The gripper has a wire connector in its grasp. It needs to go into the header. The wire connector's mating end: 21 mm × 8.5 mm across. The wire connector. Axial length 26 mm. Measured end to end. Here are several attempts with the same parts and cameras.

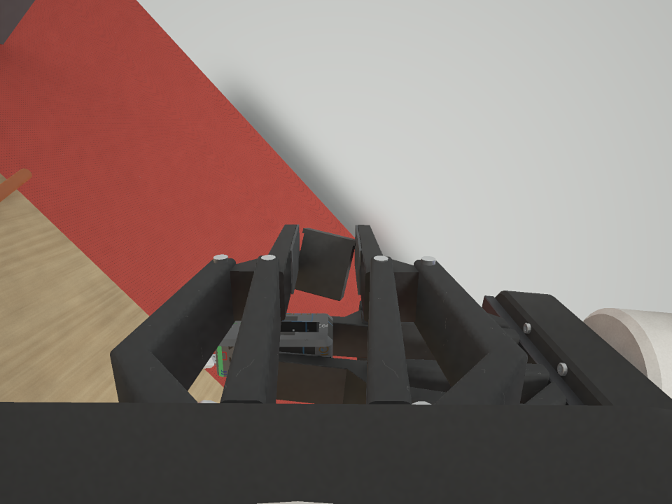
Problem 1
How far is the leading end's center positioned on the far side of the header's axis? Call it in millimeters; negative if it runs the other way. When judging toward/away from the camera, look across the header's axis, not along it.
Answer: 6
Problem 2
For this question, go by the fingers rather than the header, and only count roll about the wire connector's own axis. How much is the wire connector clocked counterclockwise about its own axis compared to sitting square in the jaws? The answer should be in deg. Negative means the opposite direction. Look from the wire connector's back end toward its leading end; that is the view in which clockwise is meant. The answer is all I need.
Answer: -10.9
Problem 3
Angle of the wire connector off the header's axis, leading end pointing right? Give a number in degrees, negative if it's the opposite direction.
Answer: -13.1
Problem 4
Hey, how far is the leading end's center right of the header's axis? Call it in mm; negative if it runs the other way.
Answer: 11
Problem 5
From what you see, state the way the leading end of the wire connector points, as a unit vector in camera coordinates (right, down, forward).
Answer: [-0.22, 0.97, 0.12]

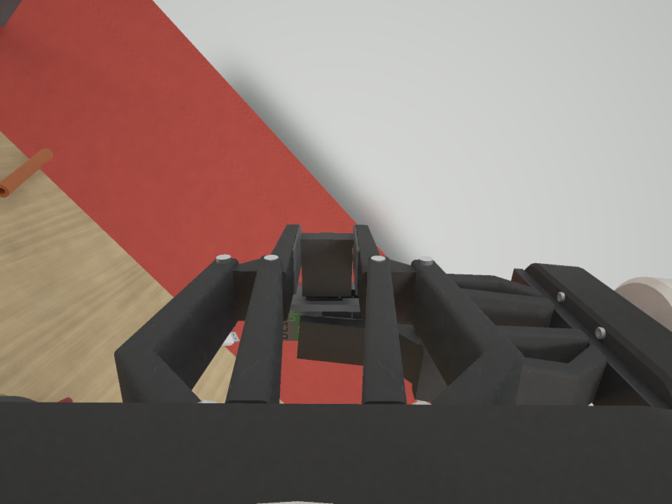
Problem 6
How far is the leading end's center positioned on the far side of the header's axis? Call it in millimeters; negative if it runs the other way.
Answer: 0
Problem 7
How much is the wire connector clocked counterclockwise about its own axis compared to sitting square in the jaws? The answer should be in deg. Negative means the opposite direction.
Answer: 0.4
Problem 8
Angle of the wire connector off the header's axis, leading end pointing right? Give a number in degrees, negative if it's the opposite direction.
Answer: -0.1
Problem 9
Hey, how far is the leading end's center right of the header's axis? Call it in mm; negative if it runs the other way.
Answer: -6
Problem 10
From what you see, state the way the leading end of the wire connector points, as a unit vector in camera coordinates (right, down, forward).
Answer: [-0.01, 0.94, 0.33]

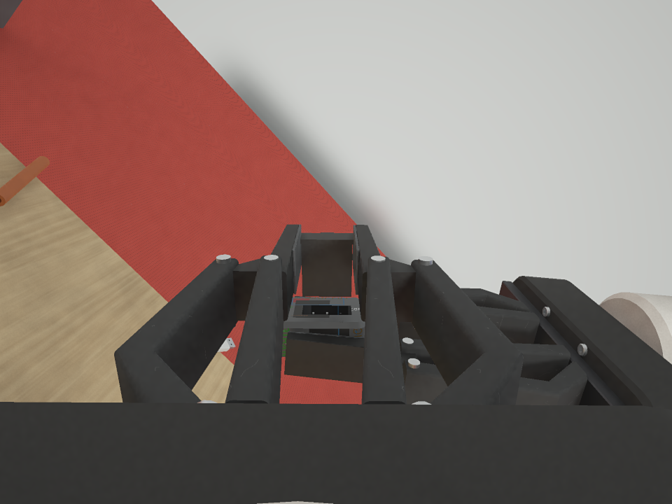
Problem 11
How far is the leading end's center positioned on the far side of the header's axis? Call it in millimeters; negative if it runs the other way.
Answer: 0
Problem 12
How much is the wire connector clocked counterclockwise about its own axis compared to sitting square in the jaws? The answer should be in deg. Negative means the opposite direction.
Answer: 0.0
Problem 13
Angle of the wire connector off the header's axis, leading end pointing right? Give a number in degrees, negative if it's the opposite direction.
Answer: 0.0
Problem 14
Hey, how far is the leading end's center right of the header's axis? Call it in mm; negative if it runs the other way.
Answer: 0
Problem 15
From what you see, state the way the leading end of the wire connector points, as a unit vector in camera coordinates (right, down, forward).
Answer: [-0.01, 0.94, 0.34]
